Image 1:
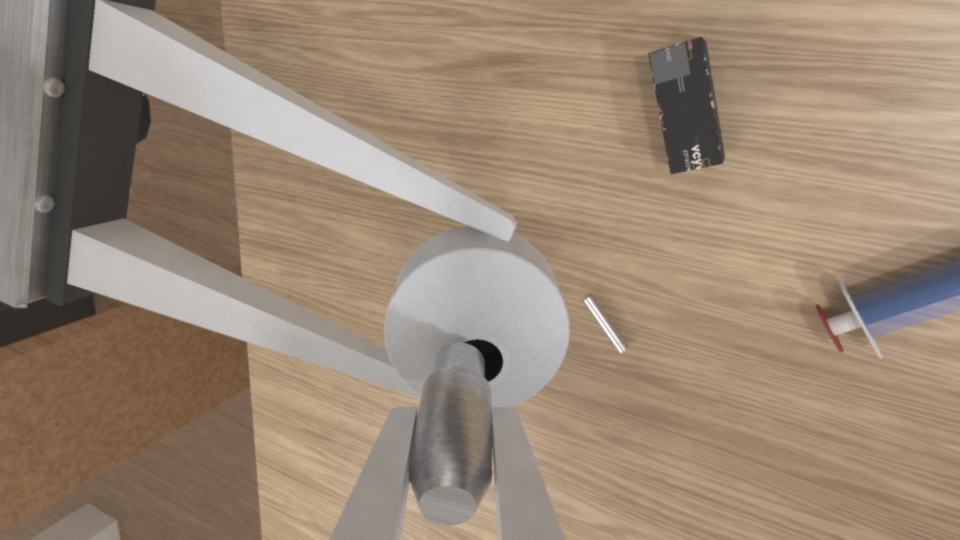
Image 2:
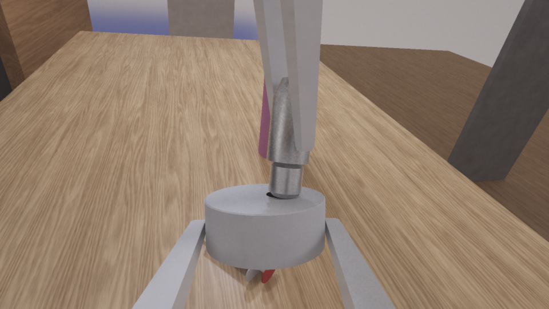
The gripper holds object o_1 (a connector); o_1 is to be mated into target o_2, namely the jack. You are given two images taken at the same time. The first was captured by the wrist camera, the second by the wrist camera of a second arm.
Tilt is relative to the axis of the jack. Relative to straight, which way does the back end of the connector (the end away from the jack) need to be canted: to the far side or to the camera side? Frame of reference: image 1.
Camera side
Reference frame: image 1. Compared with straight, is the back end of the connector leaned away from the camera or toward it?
Away from the camera
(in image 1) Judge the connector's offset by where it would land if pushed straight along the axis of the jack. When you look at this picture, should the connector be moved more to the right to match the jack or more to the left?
right
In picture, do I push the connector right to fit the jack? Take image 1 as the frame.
Yes
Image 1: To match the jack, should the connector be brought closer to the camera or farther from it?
Farther
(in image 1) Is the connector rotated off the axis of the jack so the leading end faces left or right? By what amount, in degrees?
1.2° right
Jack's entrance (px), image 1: (477, 362)
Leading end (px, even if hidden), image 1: (459, 358)
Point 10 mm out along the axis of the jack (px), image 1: (477, 383)
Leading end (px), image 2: (284, 195)
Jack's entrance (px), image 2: (282, 194)
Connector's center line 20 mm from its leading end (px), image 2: (289, 145)
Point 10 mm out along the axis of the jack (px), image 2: (282, 170)
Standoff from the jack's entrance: 0.7 mm
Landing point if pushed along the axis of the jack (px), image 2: (284, 197)
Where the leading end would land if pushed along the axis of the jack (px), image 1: (459, 357)
